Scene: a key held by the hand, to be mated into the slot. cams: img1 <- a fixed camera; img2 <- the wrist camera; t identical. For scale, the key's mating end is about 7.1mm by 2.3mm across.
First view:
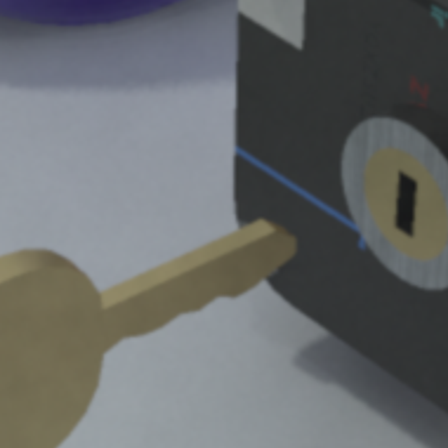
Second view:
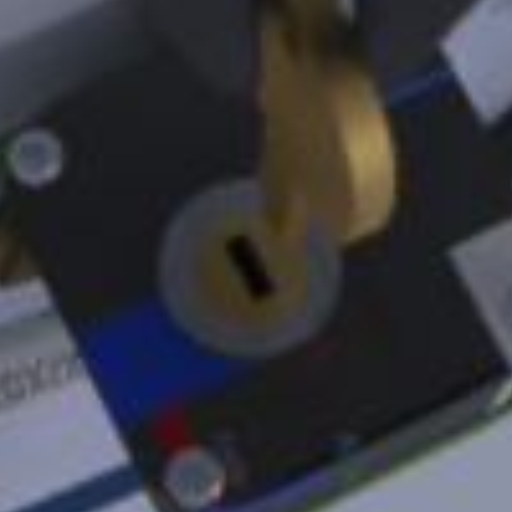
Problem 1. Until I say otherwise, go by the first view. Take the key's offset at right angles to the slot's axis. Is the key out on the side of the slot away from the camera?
Yes
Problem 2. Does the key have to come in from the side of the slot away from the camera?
Yes
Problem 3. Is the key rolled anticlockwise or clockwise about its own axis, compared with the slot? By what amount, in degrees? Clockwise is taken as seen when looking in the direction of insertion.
Clockwise, 3.3°
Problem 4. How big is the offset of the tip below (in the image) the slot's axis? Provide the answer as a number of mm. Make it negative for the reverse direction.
-2.5
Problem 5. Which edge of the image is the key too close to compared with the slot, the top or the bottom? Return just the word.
top
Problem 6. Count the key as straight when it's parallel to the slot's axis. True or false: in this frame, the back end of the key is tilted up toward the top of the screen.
True
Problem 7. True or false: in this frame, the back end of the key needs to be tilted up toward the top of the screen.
False
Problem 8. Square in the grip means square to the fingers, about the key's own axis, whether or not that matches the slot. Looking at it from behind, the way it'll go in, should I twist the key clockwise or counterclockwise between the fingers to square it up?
clockwise
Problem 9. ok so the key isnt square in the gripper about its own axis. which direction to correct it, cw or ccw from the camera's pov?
cw
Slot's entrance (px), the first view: (406, 204)
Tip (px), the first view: (288, 240)
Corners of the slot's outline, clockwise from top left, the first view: (399, 169), (417, 181), (413, 238), (394, 226)
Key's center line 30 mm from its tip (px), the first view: (58, 346)
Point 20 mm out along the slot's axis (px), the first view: (271, 277)
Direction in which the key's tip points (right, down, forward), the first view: [0.76, -0.41, 0.50]
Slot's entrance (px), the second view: (249, 267)
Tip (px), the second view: (277, 216)
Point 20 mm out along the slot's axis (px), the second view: (244, 219)
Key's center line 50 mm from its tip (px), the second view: (311, 16)
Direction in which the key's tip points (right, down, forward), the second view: [-0.07, 0.22, 0.97]
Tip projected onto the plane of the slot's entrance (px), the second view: (278, 250)
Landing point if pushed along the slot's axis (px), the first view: (382, 190)
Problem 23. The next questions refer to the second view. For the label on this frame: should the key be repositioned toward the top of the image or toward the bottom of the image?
Bottom
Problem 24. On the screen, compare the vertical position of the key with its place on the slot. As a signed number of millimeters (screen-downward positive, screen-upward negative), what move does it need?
+1.9 mm
